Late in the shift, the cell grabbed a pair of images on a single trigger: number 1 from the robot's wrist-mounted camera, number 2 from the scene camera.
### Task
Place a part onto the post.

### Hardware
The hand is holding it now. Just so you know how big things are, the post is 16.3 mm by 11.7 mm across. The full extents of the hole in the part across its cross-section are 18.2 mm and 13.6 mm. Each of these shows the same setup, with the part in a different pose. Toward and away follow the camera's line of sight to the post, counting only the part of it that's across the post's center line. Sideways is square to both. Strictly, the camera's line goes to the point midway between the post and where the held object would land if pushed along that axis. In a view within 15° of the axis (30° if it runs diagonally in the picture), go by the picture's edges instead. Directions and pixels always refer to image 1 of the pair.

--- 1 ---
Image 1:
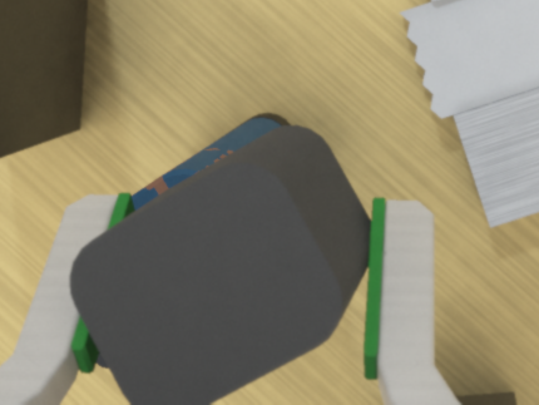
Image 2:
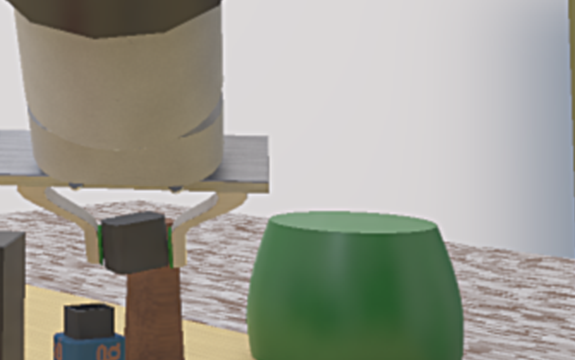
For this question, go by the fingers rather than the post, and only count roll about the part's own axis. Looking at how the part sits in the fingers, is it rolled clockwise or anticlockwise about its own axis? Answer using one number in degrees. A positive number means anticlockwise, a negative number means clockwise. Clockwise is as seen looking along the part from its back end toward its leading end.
30.8
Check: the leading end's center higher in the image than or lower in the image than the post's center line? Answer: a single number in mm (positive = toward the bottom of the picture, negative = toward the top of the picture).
-10

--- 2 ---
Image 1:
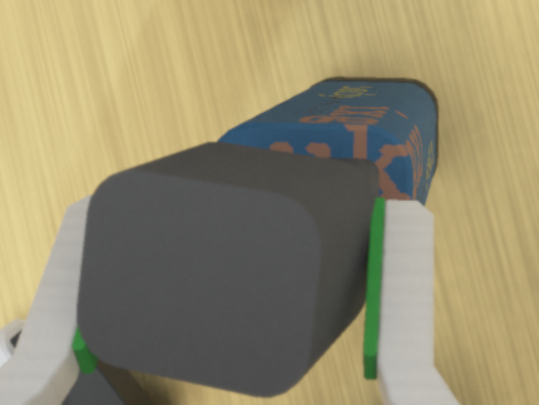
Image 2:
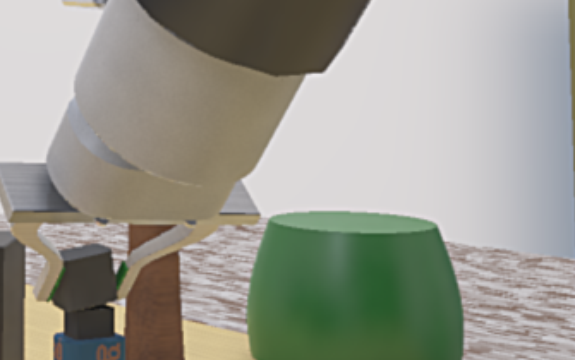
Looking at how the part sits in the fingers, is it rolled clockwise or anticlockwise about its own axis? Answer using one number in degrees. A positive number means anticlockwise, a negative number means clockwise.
-5.4
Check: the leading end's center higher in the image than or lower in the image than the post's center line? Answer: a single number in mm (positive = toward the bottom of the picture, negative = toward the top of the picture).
0

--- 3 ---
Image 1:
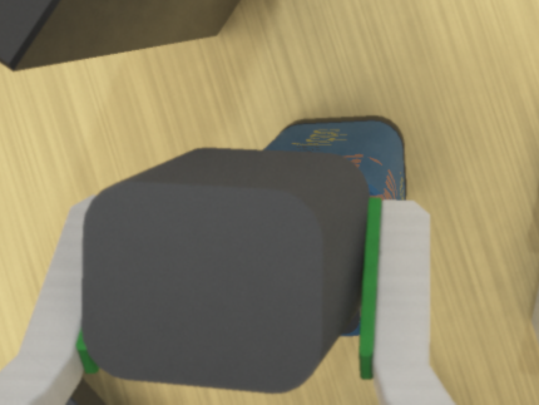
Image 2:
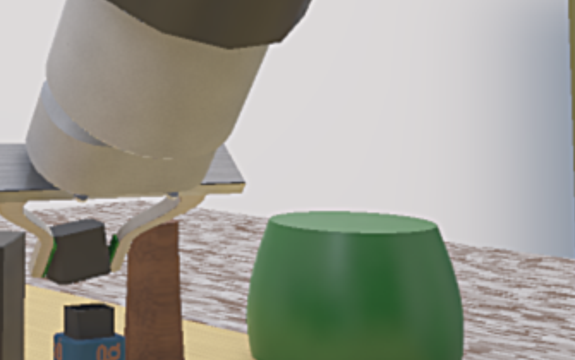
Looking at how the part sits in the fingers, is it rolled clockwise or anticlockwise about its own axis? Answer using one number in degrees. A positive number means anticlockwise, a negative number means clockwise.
0.1
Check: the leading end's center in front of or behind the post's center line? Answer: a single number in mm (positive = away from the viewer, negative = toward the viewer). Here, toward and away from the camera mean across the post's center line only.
-7

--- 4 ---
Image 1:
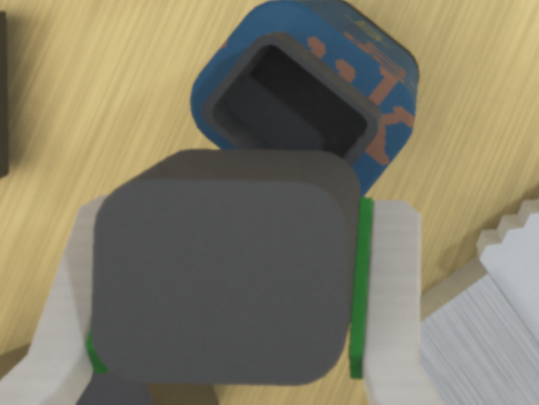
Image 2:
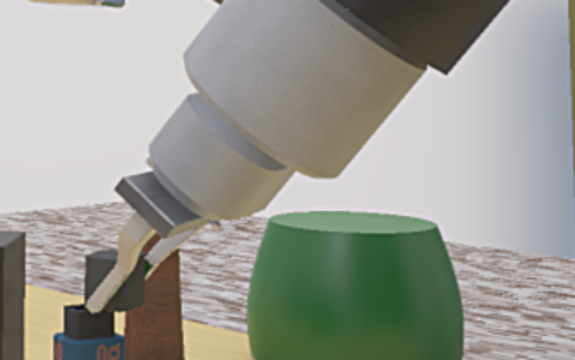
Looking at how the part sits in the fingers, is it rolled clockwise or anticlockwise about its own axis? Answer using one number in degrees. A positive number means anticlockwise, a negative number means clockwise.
0.0
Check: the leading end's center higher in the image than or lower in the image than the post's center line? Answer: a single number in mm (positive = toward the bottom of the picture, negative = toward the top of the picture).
11

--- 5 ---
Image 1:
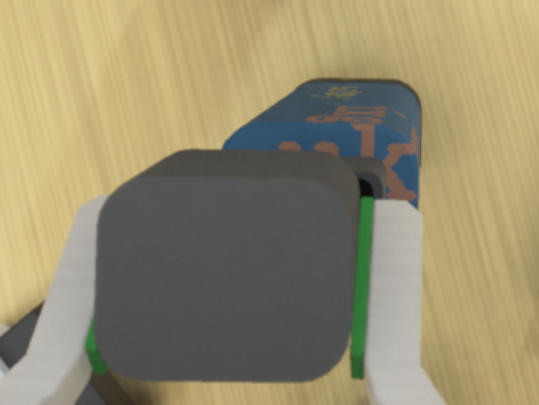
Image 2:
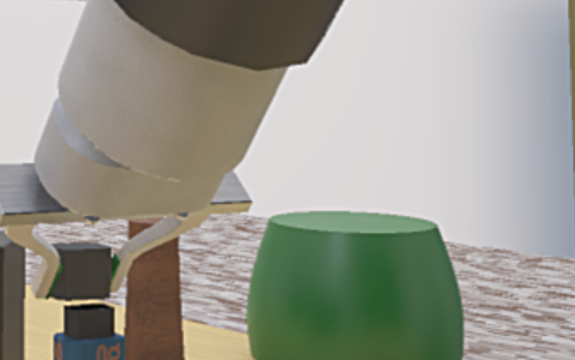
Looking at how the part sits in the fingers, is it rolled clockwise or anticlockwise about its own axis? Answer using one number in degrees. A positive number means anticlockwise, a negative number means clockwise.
0.0
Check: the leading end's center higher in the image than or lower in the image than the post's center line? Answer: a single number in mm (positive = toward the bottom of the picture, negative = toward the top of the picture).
0
